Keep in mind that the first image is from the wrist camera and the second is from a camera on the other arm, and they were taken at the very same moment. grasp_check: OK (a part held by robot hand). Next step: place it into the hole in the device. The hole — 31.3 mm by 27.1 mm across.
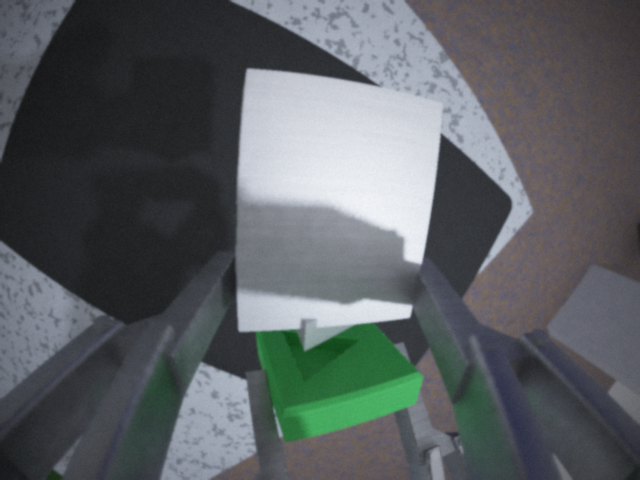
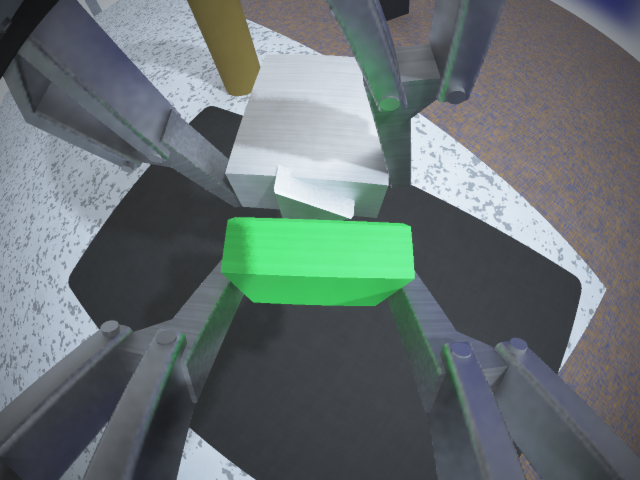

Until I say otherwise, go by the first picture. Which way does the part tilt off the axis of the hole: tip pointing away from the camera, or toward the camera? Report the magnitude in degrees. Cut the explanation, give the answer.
Toward, 1.4°
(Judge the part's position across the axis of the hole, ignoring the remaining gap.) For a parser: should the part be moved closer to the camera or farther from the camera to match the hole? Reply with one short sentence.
It should be moved farther from the camera.
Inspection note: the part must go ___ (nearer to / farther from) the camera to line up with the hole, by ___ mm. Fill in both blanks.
Farther from, 2.2 mm
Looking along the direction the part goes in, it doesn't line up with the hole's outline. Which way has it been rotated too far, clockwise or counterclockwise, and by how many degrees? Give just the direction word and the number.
clockwise 3.2
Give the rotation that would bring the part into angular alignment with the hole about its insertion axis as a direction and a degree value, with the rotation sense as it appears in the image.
anticlockwise 3.2 deg
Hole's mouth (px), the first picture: [315, 348]
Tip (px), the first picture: [318, 324]
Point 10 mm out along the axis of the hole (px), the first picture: [315, 326]
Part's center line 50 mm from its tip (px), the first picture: [332, 177]
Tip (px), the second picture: [303, 214]
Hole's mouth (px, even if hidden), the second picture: [301, 249]
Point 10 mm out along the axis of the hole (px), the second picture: [303, 223]
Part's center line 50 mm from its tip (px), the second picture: [318, 112]
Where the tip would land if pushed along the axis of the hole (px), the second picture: [302, 247]
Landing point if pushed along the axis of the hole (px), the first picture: [318, 351]
